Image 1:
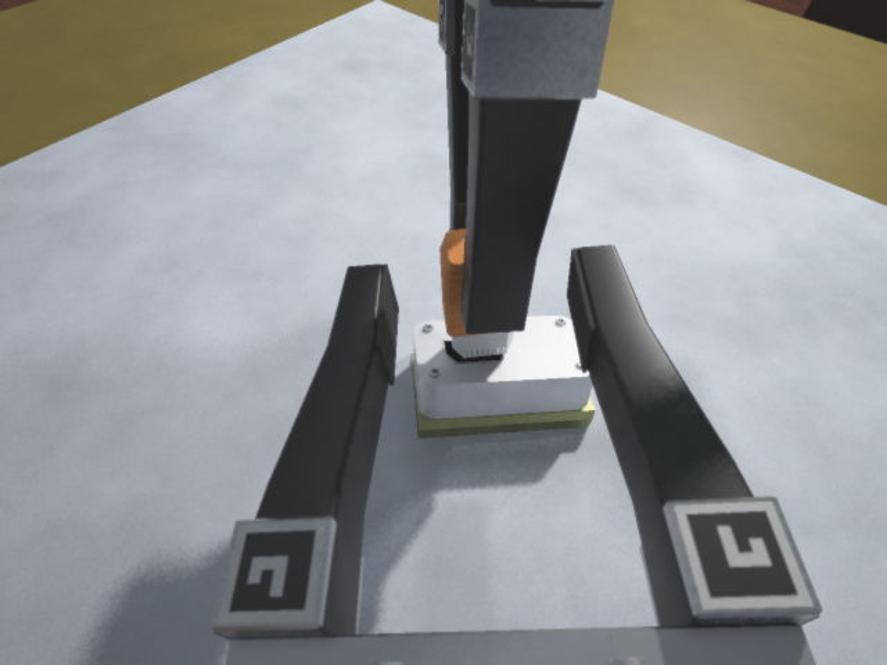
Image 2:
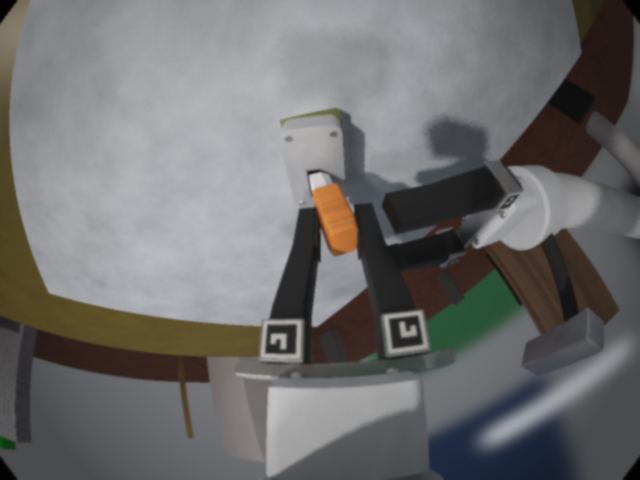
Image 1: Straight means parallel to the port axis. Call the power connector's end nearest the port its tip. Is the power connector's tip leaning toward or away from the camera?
It's leaning away from the camera.
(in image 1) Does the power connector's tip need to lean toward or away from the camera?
It needs to lean toward the camera.
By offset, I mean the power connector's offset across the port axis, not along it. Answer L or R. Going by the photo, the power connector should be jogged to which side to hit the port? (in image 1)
L
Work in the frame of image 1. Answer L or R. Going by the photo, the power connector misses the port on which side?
R
